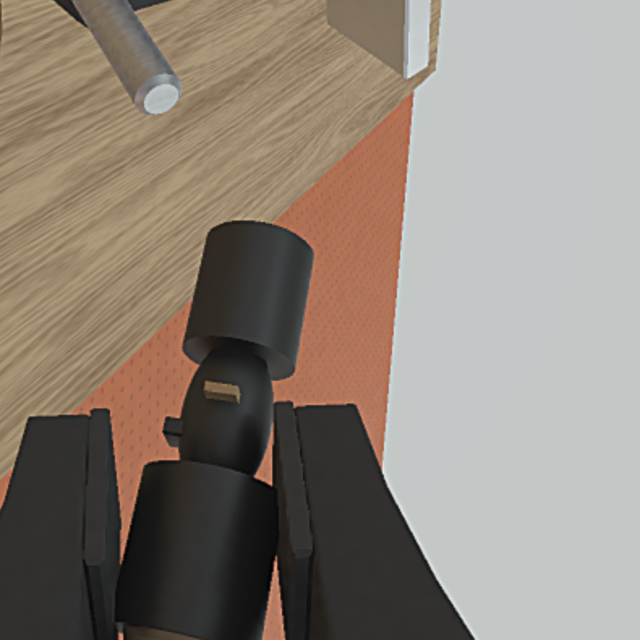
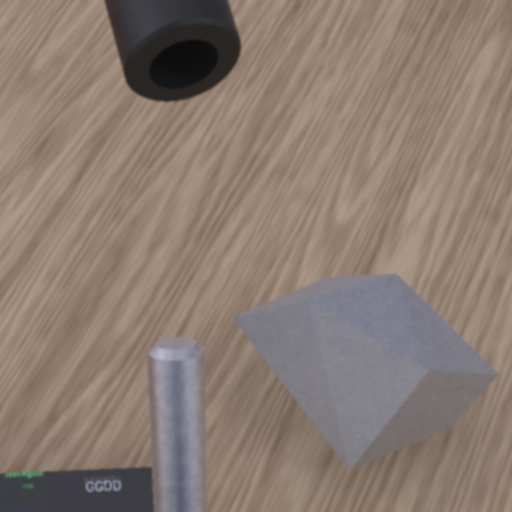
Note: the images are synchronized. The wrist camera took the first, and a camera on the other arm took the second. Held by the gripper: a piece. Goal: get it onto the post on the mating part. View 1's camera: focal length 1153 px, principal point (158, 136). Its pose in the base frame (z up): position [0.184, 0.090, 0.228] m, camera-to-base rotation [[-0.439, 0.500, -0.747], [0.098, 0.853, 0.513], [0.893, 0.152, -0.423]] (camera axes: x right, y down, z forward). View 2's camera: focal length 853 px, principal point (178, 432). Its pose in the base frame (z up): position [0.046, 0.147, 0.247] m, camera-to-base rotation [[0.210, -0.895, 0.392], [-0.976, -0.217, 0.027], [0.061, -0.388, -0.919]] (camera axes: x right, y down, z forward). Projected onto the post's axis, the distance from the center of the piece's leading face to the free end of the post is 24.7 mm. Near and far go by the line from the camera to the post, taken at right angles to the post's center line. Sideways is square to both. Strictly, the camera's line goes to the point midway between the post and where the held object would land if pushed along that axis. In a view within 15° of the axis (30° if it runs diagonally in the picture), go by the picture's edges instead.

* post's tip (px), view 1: (161, 99)
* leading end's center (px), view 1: (260, 244)
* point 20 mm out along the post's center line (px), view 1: (238, 221)
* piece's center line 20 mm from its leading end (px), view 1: (219, 451)
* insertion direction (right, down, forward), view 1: [-0.38, -0.62, 0.68]
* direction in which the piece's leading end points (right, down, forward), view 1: [0.22, -0.84, 0.49]
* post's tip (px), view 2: (175, 343)
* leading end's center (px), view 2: (183, 65)
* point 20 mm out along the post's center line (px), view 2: (168, 124)
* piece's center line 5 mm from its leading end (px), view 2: (169, 16)
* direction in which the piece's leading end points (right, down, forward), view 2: [0.24, 0.94, -0.23]
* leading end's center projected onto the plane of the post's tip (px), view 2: (190, 343)
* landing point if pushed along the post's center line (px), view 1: (161, 88)

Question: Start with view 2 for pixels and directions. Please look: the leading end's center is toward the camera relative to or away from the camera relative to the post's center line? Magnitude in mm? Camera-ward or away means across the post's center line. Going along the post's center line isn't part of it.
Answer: 0.2 mm toward

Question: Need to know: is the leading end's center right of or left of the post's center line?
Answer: right

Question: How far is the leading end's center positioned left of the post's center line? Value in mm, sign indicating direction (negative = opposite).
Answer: -1.5

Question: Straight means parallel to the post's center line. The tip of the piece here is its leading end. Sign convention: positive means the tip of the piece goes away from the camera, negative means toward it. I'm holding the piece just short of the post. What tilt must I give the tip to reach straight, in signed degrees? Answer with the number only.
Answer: 37

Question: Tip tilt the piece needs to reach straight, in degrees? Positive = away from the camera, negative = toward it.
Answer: +37°
